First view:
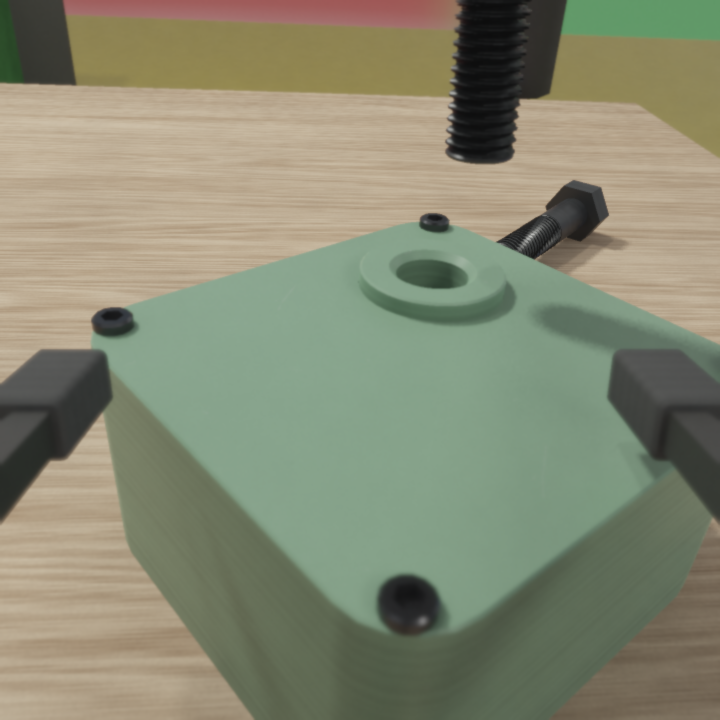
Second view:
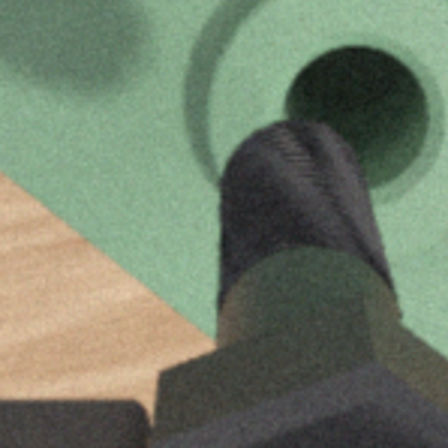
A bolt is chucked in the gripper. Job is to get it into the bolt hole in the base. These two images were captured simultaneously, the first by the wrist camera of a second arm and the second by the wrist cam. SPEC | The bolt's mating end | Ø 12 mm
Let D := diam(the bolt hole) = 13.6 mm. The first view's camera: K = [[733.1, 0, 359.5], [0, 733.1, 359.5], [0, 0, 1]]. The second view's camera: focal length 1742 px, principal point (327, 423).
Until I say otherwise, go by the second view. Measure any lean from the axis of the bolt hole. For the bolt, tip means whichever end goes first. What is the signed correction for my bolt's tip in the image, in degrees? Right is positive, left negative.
2°
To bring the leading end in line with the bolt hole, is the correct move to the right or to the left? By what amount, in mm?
5.5 mm right
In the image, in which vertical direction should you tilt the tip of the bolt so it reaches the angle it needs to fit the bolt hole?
Down
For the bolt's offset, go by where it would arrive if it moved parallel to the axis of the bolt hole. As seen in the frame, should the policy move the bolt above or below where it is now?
Above
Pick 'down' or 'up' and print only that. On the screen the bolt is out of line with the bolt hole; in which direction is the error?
down
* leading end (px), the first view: (478, 155)
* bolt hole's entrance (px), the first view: (433, 268)
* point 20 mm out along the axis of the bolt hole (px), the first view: (445, 162)
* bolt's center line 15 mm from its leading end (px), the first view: (488, 61)
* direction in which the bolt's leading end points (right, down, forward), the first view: [-0.01, 0.86, 0.51]
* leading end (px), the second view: (293, 190)
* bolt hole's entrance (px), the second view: (355, 122)
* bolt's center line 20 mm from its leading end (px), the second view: (302, 272)
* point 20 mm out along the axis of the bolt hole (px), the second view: (361, 175)
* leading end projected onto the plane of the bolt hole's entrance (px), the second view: (295, 131)
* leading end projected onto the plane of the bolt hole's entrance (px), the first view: (462, 270)
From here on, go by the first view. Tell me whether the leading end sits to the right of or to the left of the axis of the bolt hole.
right
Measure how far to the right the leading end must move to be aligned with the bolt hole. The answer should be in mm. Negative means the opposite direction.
-5.5
